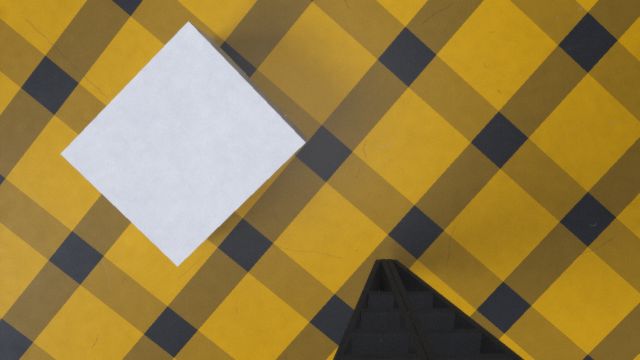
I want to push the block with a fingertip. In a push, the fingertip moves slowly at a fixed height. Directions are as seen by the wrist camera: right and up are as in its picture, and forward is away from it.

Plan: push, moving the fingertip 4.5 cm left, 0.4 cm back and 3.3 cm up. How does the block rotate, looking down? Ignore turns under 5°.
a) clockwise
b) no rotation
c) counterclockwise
b

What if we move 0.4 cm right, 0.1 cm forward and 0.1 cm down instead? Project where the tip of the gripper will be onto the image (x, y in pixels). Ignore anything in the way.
(398, 277)

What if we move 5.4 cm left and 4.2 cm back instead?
(170, 313)
